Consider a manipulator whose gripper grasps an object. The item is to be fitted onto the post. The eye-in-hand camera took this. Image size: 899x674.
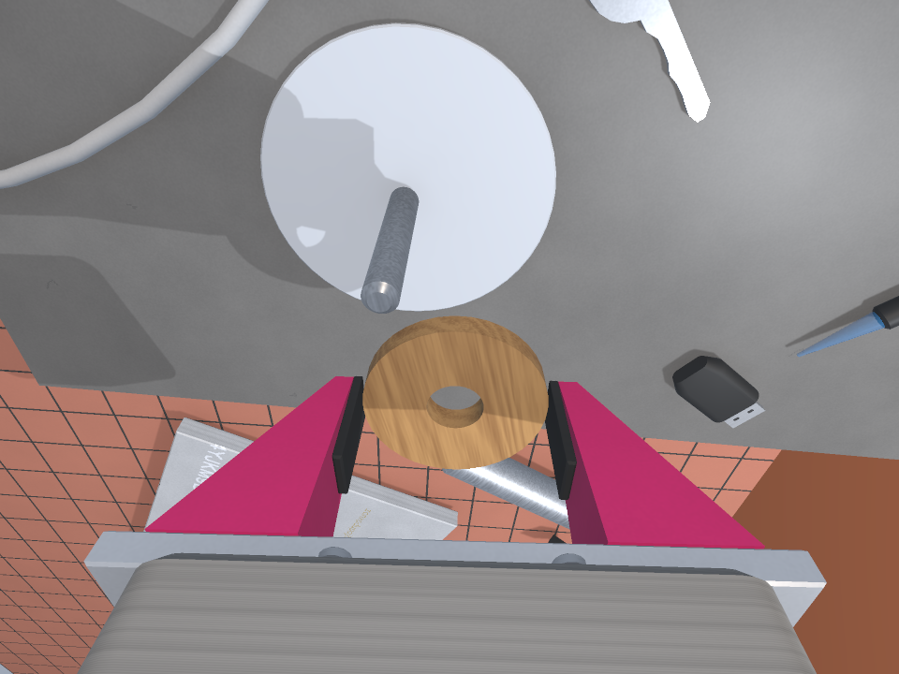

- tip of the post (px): (379, 302)
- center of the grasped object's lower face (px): (455, 389)
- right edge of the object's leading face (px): (542, 399)
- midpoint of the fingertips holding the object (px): (455, 395)
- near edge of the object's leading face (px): (469, 316)
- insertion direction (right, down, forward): [0.04, -0.63, 0.78]
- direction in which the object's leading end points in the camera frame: [0.02, -0.58, 0.82]
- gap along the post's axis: 1.6 mm
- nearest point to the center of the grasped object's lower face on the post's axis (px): (378, 306)
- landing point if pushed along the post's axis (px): (455, 385)
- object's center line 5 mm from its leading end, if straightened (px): (454, 404)
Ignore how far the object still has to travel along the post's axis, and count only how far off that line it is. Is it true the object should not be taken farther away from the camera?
Yes
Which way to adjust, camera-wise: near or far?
Near.
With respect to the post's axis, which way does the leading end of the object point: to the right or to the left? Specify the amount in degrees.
0 degrees
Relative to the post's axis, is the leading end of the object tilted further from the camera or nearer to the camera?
further
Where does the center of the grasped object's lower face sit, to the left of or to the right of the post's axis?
right
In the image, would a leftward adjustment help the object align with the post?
Yes
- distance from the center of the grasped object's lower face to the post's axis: 30.3 mm
